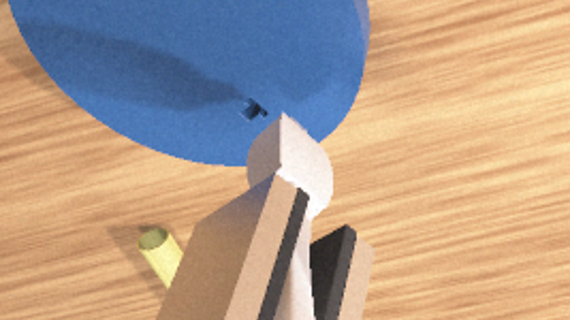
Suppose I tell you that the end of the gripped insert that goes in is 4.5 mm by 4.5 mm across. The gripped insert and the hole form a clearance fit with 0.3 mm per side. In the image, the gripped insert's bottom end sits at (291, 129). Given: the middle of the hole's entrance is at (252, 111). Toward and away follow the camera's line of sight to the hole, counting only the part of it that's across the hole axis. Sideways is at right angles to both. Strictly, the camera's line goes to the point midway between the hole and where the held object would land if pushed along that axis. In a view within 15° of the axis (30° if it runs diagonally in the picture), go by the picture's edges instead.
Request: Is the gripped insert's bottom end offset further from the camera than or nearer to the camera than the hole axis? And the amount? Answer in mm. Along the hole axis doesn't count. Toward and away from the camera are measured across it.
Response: nearer, 7.1 mm
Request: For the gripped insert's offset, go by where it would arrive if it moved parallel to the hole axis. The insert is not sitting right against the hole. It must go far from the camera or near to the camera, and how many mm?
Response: Far from the camera, by 7.1 mm.
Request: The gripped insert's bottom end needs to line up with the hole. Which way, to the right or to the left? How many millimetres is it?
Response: left, 8.5 mm
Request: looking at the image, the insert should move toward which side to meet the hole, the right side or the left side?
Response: the left side
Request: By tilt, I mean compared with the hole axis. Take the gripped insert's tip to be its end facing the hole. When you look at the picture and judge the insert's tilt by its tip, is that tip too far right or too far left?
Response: The tip is too far left.
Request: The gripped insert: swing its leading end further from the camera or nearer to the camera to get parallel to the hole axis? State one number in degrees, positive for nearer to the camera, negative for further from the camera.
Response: 17.2
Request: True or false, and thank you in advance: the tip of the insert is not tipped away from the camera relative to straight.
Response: False
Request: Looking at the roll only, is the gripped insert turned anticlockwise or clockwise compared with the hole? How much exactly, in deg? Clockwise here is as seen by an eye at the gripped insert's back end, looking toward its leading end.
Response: Hard to tell from this view: probably between 14.0° clockwise and 18.0° anticlockwise. A closer look or another angle would help.
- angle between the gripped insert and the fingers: 22.9°
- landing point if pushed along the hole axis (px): (299, 101)
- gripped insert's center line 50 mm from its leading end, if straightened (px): (236, 311)
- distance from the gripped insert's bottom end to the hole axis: 11.1 mm
